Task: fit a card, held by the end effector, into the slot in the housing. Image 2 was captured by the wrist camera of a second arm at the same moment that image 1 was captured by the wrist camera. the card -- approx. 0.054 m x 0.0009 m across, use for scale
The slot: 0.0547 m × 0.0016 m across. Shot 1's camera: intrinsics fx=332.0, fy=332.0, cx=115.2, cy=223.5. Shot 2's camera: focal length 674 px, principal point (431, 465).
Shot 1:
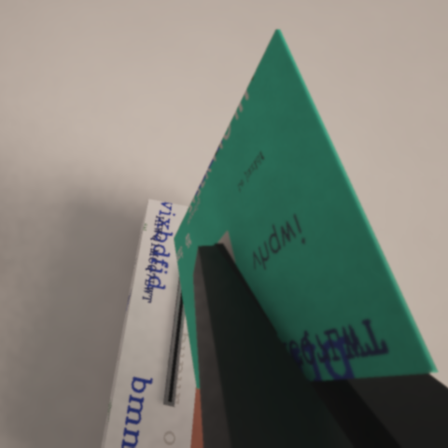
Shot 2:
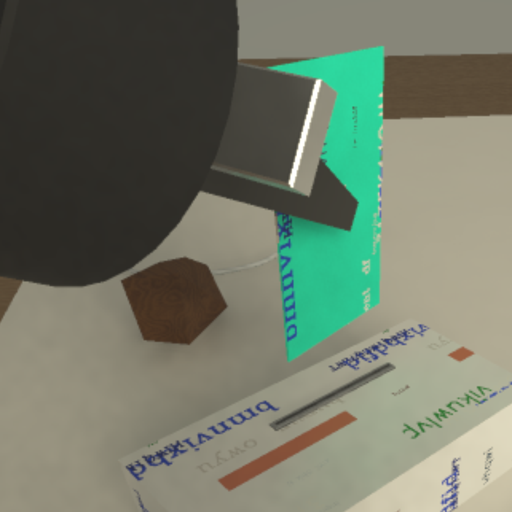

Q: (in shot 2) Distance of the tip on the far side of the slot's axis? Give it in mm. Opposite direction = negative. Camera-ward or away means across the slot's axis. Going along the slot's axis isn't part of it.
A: 6
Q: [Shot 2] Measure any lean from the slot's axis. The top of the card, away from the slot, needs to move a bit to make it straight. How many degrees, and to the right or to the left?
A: 3° to the left
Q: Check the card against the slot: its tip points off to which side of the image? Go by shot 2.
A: Left
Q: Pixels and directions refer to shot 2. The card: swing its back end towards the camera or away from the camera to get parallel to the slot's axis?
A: towards
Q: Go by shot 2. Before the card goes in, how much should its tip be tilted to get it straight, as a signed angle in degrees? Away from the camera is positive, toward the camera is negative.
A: +2°
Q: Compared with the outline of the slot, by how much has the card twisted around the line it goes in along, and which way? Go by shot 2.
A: Anticlockwise, 15°.
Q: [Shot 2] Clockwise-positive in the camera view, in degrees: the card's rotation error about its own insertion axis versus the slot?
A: -15°
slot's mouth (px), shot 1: (178, 330)
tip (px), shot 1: (184, 306)
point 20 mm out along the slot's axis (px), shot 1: (189, 323)
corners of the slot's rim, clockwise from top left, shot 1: (183, 269), (186, 270), (172, 400), (168, 399)
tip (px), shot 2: (336, 330)
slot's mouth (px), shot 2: (335, 392)
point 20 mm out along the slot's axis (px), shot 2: (331, 347)
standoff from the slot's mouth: 23 mm
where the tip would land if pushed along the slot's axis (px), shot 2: (341, 383)
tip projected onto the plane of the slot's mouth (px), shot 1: (172, 315)
